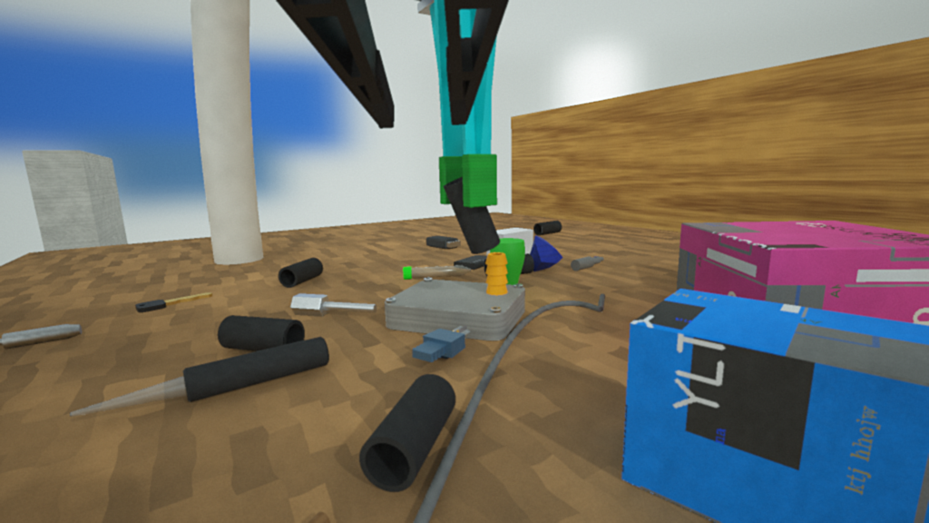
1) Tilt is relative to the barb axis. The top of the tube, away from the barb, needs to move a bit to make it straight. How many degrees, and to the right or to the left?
20° to the right

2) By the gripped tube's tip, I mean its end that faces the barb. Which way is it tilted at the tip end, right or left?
right

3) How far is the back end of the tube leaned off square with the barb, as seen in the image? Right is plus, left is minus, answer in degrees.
-20°

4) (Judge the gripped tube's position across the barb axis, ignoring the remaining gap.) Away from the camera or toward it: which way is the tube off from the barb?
toward

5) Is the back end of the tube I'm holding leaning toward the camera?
Yes.

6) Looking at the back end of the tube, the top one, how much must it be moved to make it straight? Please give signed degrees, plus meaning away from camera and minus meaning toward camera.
+8°

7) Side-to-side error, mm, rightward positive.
-6.7 mm
